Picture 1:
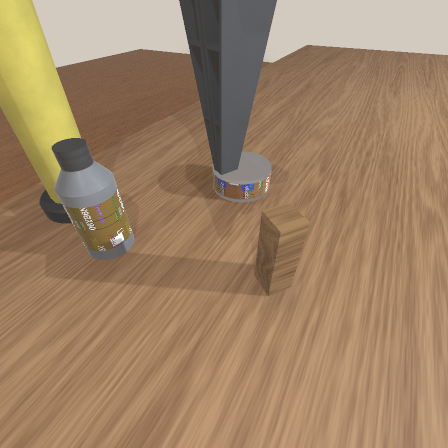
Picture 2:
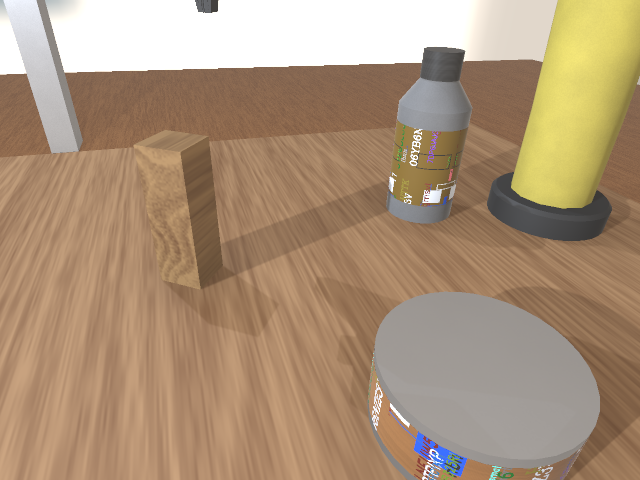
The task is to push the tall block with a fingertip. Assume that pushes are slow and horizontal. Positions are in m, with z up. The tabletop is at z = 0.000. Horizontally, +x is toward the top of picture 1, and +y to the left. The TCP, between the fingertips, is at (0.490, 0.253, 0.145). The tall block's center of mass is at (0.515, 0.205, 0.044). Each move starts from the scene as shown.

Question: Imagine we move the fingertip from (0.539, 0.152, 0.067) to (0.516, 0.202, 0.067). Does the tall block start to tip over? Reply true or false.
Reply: true

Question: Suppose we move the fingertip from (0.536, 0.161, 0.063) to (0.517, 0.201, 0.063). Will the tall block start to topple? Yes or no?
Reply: Yes

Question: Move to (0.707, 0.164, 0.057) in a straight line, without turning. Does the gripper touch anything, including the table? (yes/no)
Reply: no

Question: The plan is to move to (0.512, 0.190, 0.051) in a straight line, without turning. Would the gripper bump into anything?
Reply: Yes.

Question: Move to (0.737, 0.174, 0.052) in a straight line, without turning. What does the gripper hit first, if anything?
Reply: Nothing
